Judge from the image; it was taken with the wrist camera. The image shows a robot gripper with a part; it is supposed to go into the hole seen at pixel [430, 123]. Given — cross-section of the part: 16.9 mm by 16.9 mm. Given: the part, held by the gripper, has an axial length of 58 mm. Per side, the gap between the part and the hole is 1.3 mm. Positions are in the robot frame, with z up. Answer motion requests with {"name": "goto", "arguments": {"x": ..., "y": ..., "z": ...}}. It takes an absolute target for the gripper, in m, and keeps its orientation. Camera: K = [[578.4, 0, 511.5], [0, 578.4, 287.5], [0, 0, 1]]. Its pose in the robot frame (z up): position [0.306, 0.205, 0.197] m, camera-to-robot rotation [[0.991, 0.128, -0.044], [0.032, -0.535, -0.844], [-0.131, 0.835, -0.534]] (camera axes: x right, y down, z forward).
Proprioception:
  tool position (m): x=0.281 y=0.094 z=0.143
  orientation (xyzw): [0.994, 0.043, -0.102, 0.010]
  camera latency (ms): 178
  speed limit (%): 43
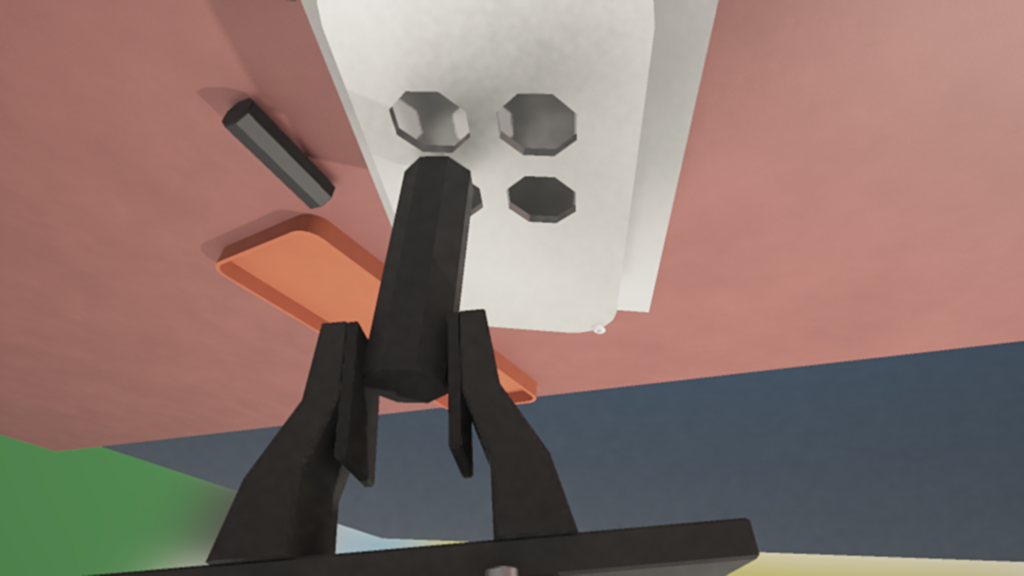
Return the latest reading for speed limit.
43%
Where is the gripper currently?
x=0.281 y=0.094 z=0.143
